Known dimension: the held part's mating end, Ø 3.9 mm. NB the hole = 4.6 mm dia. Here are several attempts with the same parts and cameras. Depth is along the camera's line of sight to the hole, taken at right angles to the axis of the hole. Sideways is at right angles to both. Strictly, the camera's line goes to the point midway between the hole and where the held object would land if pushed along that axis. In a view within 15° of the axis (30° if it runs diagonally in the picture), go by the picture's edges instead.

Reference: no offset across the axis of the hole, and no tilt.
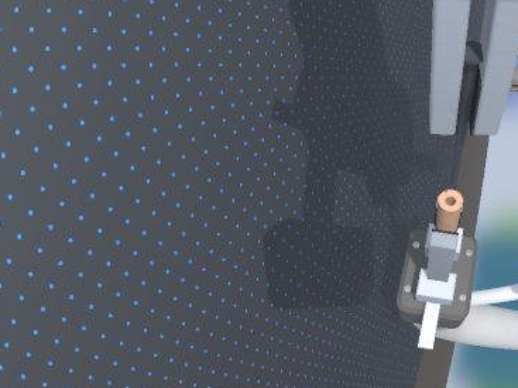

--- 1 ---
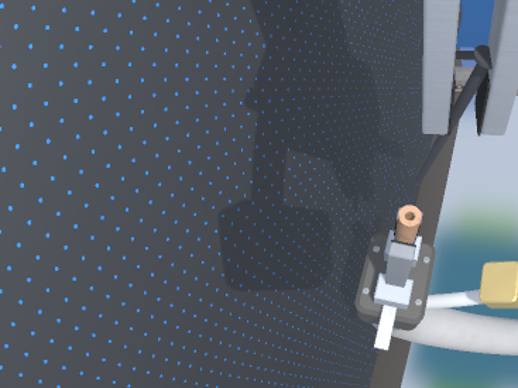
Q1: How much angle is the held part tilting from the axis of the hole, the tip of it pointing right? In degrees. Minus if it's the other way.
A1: -9

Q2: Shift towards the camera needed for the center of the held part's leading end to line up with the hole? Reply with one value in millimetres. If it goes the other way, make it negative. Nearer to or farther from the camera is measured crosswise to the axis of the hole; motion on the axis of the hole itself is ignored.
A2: +3

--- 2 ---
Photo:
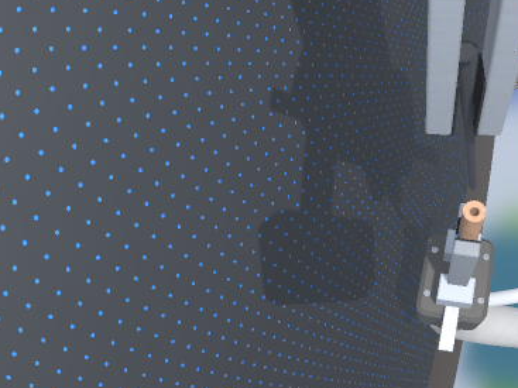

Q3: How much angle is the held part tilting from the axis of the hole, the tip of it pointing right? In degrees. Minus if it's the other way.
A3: +8

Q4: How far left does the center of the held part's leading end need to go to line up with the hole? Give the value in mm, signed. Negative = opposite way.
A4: -3

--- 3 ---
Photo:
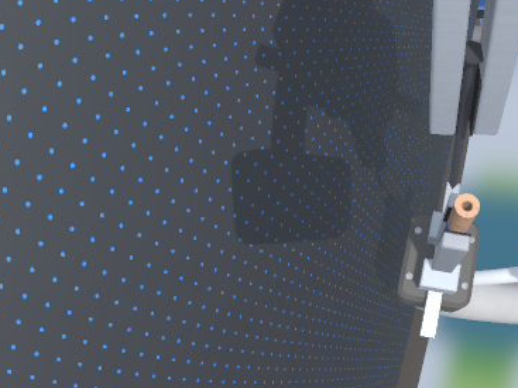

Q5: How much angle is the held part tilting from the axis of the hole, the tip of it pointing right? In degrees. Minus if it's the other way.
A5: +5

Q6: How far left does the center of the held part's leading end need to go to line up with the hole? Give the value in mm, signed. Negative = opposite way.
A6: -9

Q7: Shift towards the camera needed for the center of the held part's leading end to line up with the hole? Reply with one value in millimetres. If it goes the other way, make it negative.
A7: +3

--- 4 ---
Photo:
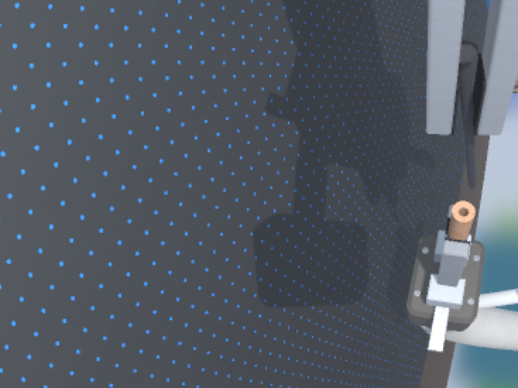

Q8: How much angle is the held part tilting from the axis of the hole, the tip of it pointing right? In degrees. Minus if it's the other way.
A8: +8

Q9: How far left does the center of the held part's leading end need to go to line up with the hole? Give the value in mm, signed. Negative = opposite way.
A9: +2

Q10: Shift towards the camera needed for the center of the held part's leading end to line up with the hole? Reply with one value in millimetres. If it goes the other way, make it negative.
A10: +1

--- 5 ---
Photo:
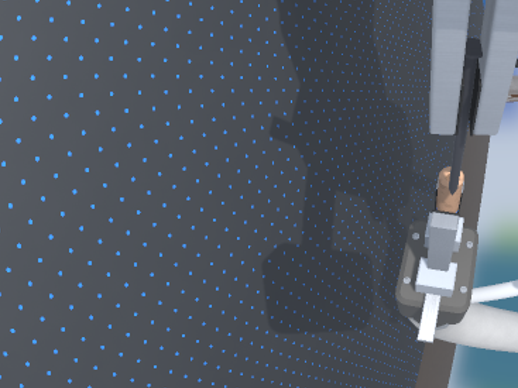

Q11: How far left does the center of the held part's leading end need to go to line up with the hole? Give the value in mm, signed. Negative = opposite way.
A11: +1

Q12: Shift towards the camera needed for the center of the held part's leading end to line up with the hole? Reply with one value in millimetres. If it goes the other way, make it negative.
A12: -10

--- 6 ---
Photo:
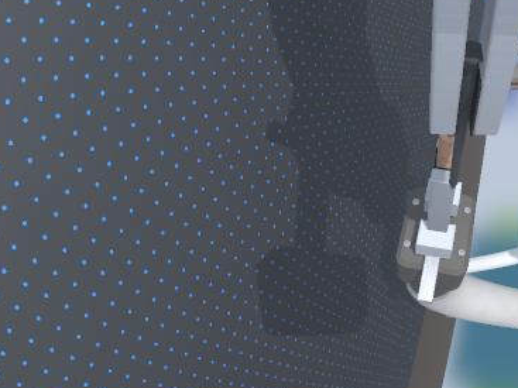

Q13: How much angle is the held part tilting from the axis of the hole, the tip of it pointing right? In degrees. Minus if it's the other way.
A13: +1

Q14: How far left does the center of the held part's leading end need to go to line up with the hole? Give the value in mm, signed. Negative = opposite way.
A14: +4

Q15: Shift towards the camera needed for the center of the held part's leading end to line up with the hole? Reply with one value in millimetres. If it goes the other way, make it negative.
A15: -31

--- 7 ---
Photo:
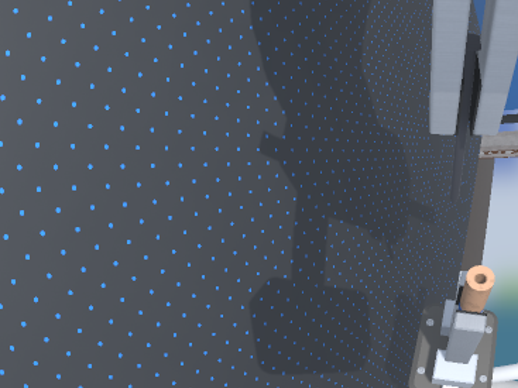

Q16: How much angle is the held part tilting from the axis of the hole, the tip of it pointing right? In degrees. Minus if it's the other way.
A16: 0

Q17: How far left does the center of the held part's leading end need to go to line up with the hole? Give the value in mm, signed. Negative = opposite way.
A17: -17

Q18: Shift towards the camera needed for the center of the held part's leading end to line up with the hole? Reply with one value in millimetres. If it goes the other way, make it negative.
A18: +27
